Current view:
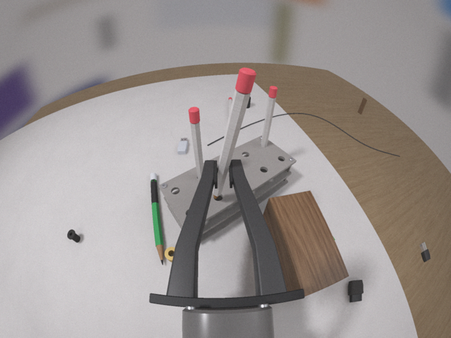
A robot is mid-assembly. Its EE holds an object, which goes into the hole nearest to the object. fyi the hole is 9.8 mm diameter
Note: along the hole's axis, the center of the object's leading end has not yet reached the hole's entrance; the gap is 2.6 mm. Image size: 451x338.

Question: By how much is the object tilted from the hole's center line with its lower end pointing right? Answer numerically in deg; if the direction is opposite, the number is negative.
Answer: -9

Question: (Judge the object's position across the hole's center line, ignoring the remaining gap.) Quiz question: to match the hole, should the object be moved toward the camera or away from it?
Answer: Away from it

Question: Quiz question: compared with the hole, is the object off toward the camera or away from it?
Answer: Toward it

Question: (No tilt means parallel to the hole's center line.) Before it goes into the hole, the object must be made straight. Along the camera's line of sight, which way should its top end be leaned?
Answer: Away from the camera

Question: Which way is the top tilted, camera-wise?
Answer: Toward the camera.
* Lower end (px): x=214, y=199
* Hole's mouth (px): x=218, y=197
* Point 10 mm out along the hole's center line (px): x=218, y=191
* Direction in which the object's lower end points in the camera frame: [-0.17, 0.63, 0.75]
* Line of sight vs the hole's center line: 35 degrees
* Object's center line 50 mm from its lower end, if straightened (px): x=213, y=163
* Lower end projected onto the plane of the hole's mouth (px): x=215, y=200
